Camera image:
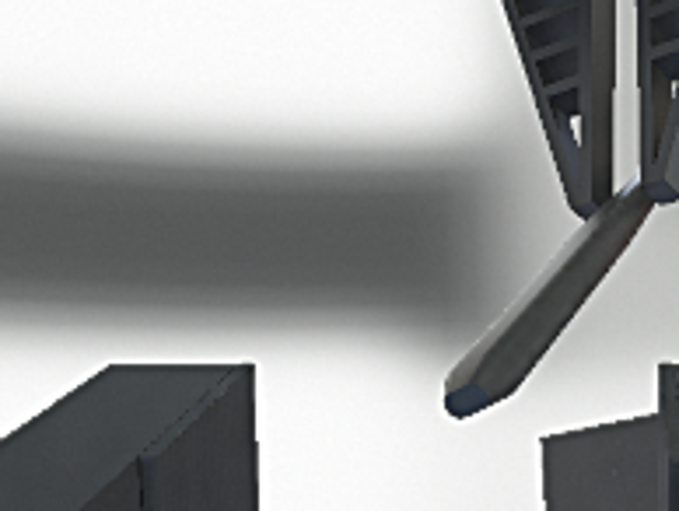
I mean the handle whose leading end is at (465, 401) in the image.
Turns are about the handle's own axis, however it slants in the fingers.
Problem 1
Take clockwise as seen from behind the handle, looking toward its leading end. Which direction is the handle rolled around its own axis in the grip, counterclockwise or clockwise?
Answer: Clockwise
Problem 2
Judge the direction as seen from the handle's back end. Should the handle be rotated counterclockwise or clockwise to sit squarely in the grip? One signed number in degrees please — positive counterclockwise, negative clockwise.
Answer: 10
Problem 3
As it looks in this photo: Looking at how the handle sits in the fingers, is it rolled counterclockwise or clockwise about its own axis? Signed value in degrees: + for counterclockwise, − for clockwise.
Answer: 10
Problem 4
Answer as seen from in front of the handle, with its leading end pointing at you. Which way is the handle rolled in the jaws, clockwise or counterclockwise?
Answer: Counterclockwise
